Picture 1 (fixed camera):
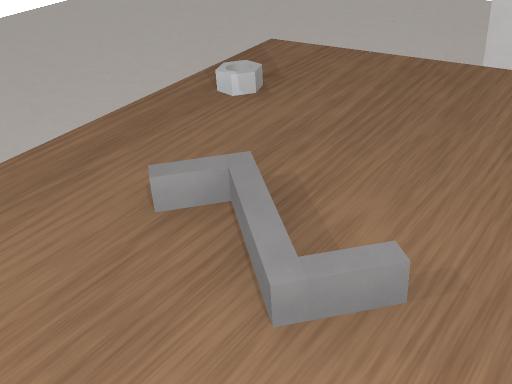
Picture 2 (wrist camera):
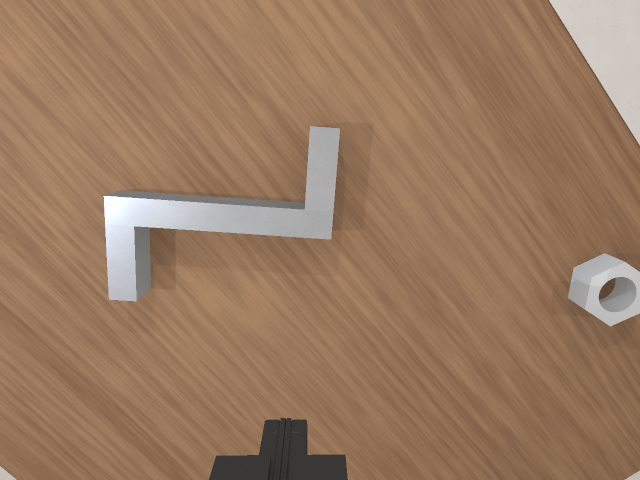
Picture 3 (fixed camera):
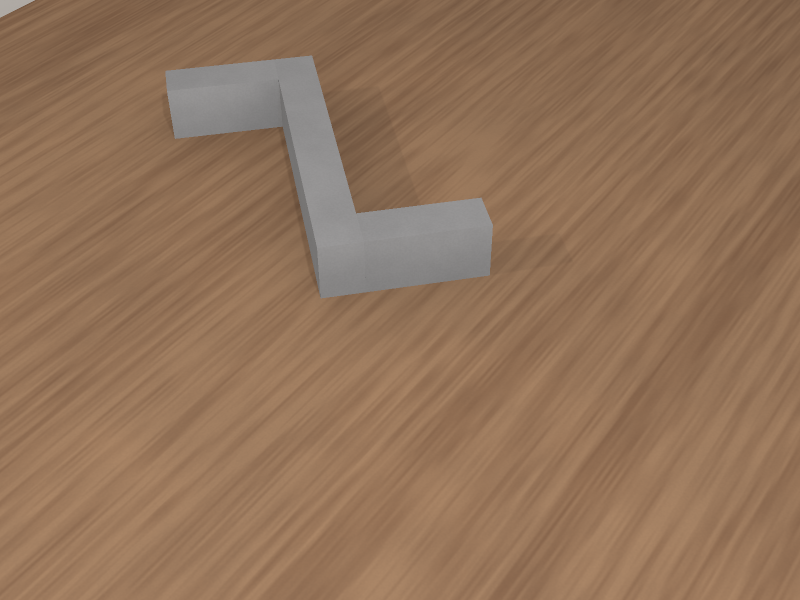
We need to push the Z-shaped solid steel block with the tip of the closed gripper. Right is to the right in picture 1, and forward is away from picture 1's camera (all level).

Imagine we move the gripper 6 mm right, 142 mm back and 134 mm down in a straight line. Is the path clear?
Yes
